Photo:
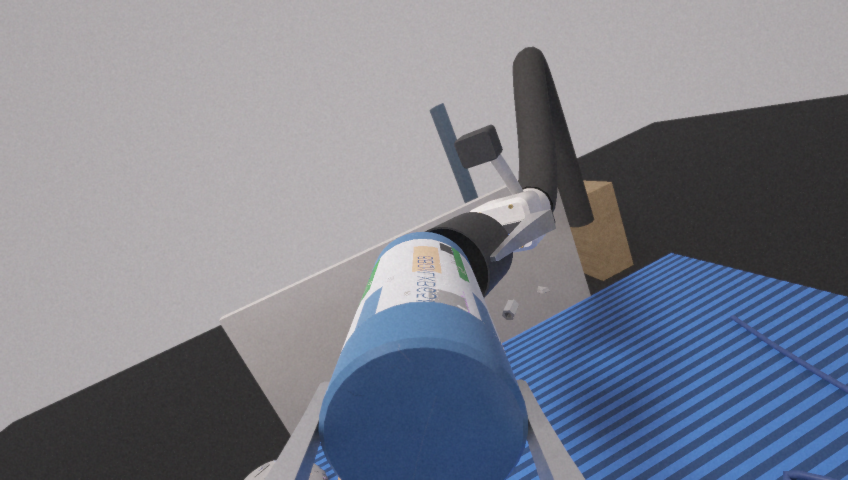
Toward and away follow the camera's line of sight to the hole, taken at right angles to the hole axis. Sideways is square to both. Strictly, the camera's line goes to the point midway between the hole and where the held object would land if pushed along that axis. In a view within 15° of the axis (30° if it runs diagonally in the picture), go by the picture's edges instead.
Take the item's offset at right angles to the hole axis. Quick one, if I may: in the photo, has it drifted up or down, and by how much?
Up, 5.1 mm

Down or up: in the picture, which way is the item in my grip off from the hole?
up

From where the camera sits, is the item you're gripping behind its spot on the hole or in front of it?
In front

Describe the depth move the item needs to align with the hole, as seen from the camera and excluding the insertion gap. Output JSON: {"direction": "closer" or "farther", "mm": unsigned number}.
{"direction": "farther", "mm": 8.3}

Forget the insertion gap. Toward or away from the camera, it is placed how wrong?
Too much toward the camera

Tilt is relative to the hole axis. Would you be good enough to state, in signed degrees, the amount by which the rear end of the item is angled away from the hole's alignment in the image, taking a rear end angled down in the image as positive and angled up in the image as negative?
+17.4°

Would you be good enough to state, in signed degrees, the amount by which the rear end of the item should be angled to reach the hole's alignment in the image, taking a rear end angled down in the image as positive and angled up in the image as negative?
-17.4°

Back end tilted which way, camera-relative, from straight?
Toward the camera.
